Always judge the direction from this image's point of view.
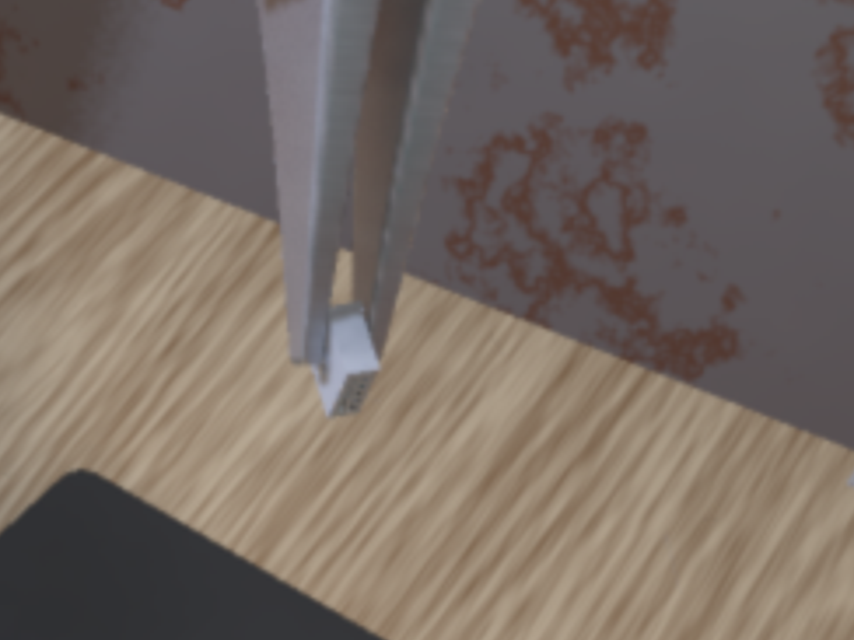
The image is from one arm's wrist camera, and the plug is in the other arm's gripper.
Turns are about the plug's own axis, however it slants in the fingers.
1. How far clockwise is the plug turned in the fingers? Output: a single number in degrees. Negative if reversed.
-14
